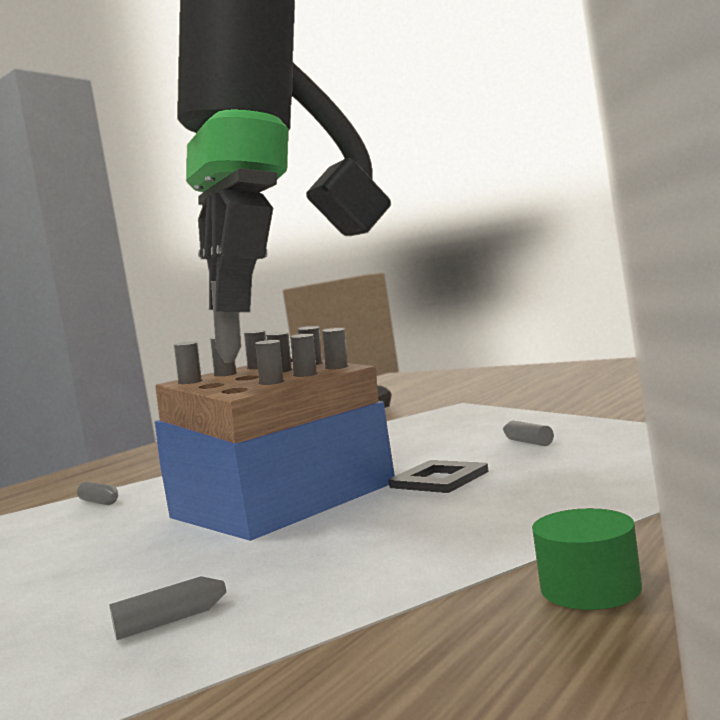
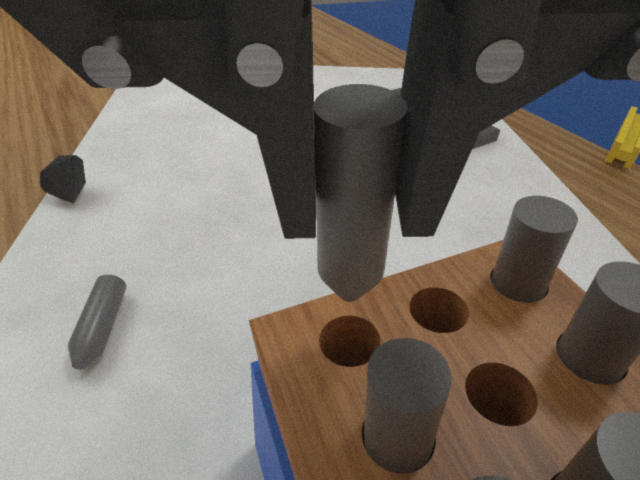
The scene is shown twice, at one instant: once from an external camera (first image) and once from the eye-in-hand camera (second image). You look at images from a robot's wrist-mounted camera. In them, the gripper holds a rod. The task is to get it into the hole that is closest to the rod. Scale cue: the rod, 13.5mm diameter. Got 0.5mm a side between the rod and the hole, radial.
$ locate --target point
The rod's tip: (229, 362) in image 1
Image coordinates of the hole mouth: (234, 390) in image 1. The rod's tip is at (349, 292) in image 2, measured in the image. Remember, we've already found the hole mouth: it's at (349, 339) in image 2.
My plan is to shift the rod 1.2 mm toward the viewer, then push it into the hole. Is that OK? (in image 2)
Not yet. Tilt the rod's rear end 3° away from the viewer, pivoting on its tip. Then make that move, and guide it straight in.
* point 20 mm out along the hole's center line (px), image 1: (230, 354)
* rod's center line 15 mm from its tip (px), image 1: (227, 334)
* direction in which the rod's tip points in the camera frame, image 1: [0.04, 0.99, 0.13]
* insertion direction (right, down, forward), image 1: [0.07, 0.98, 0.17]
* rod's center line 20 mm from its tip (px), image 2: (353, 223)
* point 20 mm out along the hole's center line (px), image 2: (349, 282)
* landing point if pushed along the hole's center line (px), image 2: (349, 335)
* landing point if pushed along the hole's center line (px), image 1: (232, 391)

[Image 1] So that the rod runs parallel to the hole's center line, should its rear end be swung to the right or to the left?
left

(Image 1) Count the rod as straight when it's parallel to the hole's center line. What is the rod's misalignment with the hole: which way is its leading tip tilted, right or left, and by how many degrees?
Left, 2 degrees

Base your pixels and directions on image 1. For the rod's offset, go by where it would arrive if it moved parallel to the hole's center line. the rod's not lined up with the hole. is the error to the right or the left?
to the left

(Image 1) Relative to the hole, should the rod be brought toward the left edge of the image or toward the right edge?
It should be brought toward the right edge.
